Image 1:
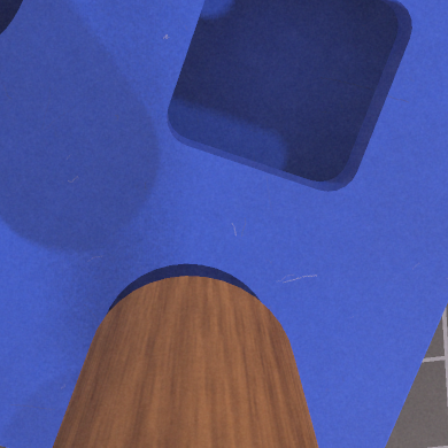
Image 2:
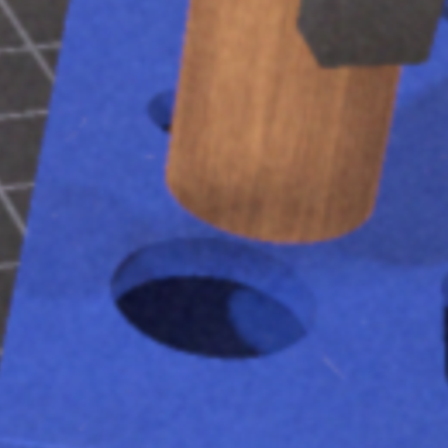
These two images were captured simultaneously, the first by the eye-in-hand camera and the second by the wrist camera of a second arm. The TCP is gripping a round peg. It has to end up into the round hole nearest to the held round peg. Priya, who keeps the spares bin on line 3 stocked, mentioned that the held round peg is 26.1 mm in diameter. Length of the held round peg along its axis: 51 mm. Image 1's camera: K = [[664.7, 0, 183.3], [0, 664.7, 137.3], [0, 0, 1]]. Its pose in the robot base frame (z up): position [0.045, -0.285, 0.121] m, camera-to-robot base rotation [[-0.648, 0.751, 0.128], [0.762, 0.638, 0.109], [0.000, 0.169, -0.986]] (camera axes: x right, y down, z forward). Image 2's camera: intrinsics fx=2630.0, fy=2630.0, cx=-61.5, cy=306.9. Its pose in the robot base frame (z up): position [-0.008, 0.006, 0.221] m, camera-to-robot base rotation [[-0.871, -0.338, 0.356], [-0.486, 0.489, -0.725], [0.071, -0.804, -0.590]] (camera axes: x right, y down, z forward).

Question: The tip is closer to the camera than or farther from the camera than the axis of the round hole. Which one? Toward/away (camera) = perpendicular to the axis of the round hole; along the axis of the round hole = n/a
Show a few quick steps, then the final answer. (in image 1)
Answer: Image 1: tip at [190, 375], round hole at [187, 347]
Image 2: tip at [270, 185], round hole at [213, 296]
Let g be the gap along the axis, d the offset away from image 1's camera, and s the offset to the right in image 1
s ≈ 0.4 mm
In image 1 it looks 3.4 mm out along the axis: 0.46 g + 0.89 d = 3.4
In image 2 it looks 14.6 mm out along the axis: 0.82 g - 0.22 d - 0.53 s = 14.6
Solving: g = 16.8 mm, d = -4.8 mm
Answer: Closer

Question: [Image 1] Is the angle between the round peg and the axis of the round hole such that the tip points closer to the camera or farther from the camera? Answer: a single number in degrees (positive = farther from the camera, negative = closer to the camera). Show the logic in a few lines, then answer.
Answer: If it were straight, the round peg would be seen about 29° from end-on
It's seen about 29° from end-on
Its rear end leans 29 - 29 = 0°
Answer: 0

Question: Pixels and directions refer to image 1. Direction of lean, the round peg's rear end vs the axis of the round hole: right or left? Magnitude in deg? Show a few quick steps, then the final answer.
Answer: Tip at [190, 375]
10 mm back along its center line: [188, 422]
If it were straight, that would be at [191, 423]
The difference has a component of 3.1 px left
At about 9.15 px/mm, that's 3.1 / 9.15 = 0.3 mm
Its rear end leans asin(0.3 / 10) = 2° that way, so its tip points right
Answer: Left, 2°
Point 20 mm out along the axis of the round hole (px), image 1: [188, 426]
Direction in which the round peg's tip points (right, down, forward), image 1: [0.03, -0.16, 0.99]
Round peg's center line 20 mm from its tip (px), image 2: [294, 43]
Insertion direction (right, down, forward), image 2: [-0.07, 0.80, 0.59]
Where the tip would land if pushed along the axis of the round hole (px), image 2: [250, 295]
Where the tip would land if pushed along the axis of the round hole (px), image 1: [189, 316]

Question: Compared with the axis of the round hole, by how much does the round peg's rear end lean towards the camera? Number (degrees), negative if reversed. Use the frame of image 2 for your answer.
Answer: -2

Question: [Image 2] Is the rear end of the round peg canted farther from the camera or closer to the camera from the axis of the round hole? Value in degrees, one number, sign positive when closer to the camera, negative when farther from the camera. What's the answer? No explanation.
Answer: -2
